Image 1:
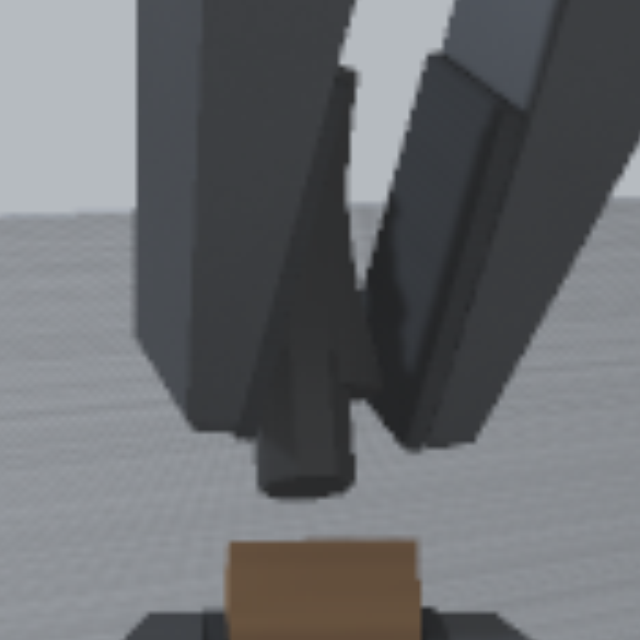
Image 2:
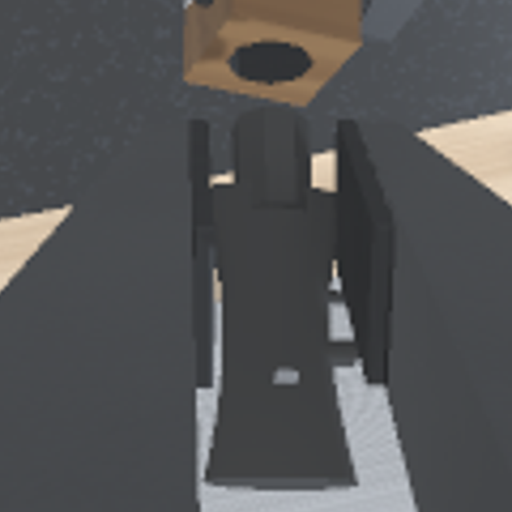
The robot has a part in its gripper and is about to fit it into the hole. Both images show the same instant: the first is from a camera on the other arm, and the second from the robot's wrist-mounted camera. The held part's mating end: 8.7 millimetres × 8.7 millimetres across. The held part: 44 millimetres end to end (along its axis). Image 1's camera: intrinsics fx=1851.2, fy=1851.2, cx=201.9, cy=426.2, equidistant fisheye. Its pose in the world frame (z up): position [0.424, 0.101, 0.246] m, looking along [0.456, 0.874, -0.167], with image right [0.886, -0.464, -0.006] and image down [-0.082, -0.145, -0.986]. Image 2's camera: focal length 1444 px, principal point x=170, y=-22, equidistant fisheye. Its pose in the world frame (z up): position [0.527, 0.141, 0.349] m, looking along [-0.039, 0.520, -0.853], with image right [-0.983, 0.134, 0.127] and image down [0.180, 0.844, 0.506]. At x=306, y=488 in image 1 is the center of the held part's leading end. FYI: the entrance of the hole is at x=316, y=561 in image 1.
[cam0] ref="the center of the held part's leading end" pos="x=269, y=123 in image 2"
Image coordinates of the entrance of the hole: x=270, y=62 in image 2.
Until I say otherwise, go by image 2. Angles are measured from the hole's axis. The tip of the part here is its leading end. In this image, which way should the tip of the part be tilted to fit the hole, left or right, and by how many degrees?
Right, 2 degrees
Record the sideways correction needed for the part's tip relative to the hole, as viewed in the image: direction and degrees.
Right, 2°
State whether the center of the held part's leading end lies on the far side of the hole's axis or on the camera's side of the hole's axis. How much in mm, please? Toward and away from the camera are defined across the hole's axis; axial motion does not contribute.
Far side, 1.7 mm
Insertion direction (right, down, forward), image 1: [0.01, 0.95, -0.30]
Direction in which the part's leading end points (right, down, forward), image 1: [0.05, 0.95, -0.30]
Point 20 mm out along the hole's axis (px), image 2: x=270, y=211
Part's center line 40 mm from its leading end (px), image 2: x=280, y=446
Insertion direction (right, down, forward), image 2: [0.03, -0.83, 0.56]
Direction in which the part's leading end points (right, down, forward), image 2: [0.00, -0.84, 0.55]
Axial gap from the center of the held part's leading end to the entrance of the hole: 7.4 mm
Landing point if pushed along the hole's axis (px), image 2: x=269, y=70
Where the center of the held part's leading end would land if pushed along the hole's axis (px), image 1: x=308, y=565
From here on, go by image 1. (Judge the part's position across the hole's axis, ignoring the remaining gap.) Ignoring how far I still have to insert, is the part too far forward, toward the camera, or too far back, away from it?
It's too far back.
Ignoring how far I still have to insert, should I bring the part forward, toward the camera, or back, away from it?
I should bring it forward.
